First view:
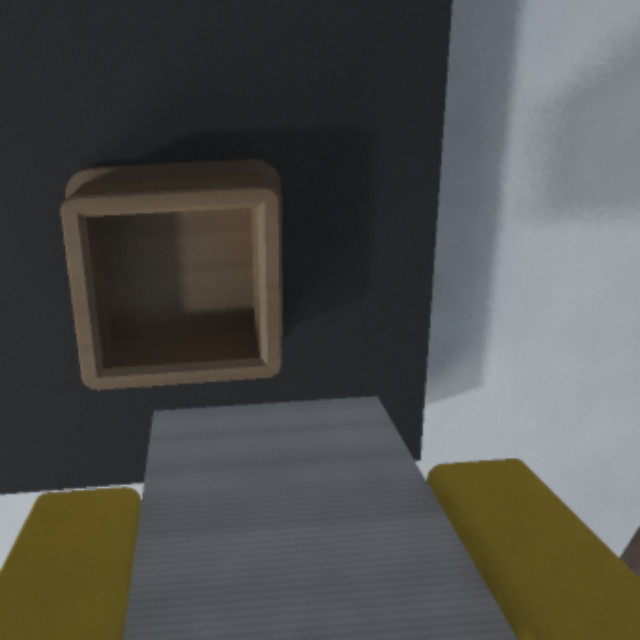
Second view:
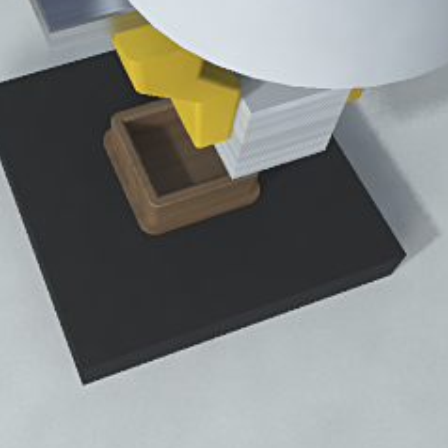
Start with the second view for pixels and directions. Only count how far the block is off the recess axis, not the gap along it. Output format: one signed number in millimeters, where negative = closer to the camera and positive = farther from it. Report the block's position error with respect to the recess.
-6.0

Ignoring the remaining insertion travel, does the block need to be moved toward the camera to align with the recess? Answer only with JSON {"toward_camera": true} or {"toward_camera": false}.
{"toward_camera": false}

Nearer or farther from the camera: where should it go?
farther

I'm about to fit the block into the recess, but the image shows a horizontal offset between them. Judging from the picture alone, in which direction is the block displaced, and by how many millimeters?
Right, 17.5 mm.
